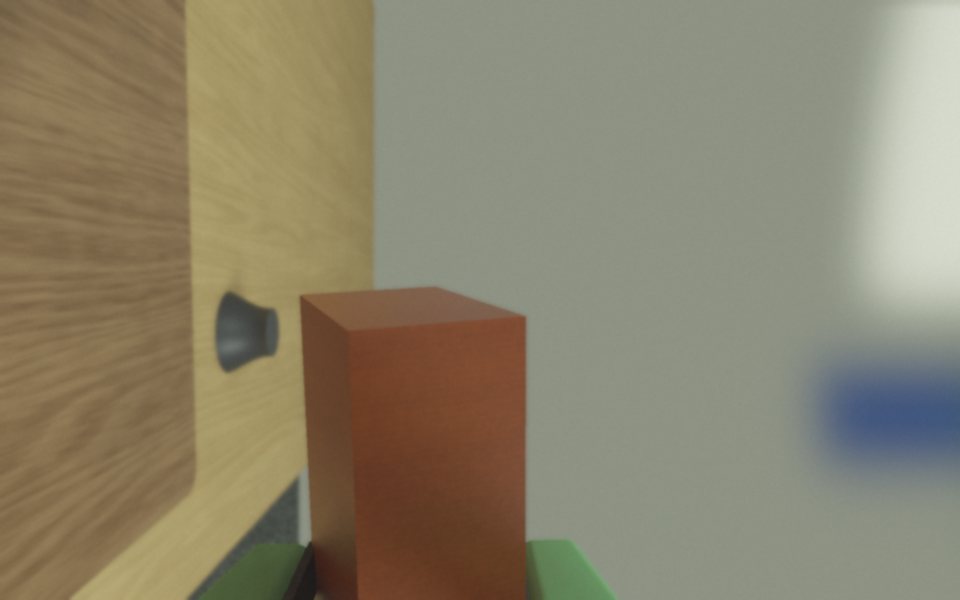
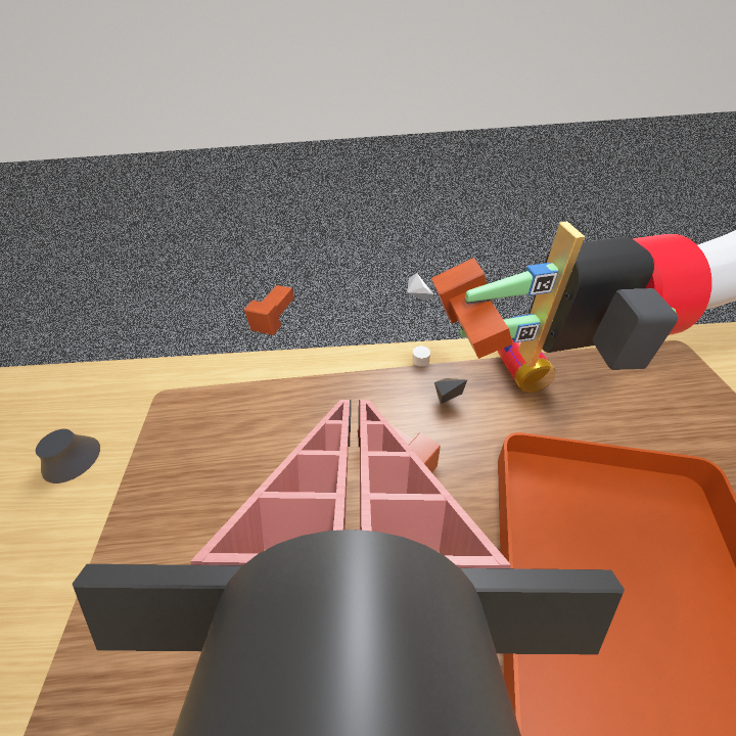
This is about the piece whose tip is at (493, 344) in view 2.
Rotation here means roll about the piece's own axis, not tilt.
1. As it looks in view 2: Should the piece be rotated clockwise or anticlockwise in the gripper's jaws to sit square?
clockwise
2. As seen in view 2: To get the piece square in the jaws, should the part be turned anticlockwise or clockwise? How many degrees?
22 degrees clockwise
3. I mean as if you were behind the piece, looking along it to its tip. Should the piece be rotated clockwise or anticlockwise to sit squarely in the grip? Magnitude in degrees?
22 degrees anticlockwise
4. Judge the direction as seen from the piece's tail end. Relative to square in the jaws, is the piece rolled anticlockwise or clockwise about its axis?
clockwise
